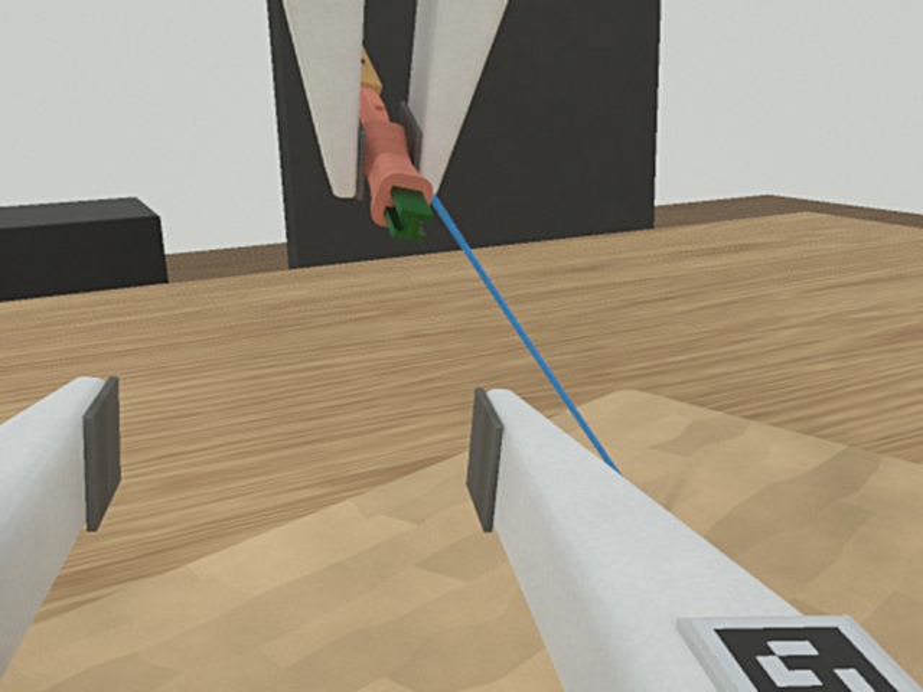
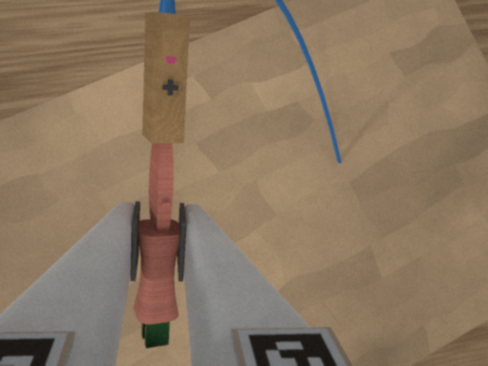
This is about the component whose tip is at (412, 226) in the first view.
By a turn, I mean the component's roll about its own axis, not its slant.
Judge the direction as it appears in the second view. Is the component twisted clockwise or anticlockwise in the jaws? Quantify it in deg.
anticlockwise, 14 degrees

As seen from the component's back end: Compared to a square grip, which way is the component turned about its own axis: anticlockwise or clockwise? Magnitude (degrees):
anticlockwise, 14 degrees
